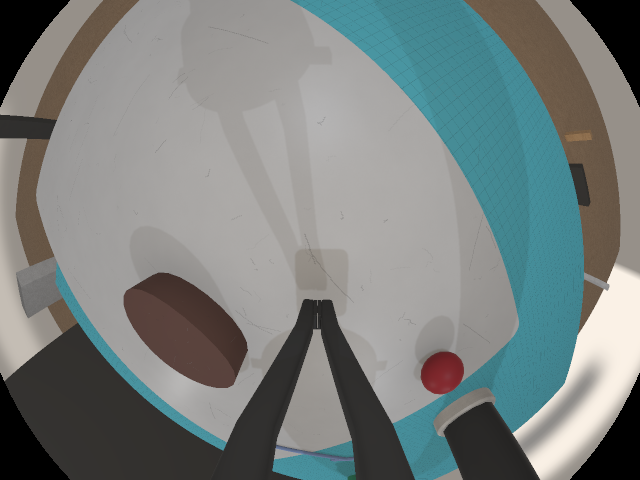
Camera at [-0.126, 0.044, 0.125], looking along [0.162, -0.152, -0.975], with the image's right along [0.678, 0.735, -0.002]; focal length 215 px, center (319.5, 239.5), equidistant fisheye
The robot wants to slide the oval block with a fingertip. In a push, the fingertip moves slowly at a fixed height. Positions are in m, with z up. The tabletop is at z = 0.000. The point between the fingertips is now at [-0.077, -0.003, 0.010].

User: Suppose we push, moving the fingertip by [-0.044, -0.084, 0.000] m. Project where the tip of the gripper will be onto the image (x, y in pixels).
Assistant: [194, 326]

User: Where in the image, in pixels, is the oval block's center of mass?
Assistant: [183, 331]

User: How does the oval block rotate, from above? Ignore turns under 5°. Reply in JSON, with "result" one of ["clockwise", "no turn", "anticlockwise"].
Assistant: {"result": "no turn"}
